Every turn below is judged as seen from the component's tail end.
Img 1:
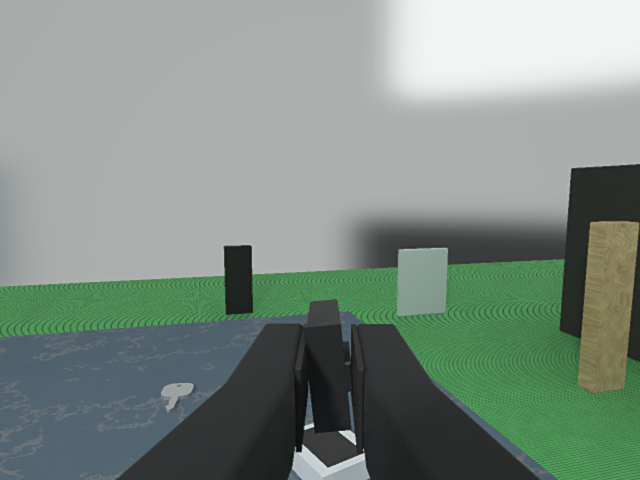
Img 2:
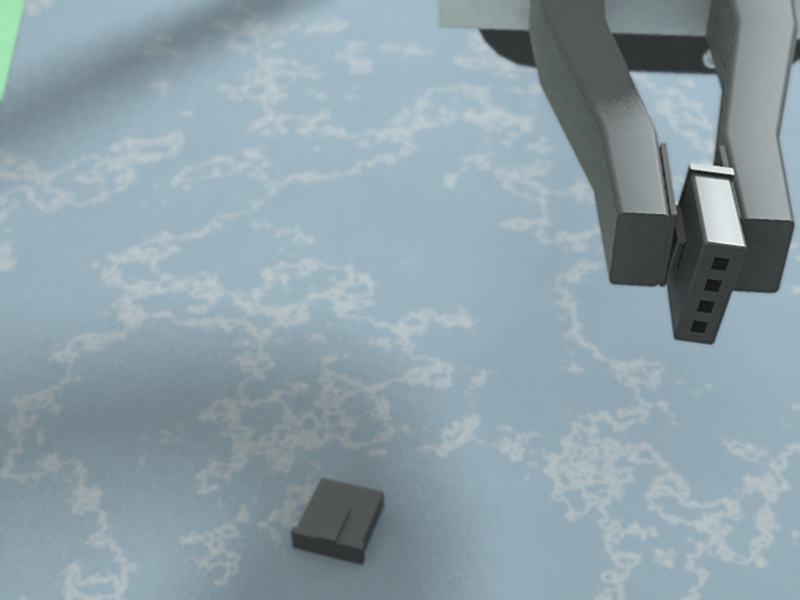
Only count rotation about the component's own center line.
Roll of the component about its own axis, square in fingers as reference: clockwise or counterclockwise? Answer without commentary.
Counterclockwise
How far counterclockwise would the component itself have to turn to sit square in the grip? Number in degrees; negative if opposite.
-6
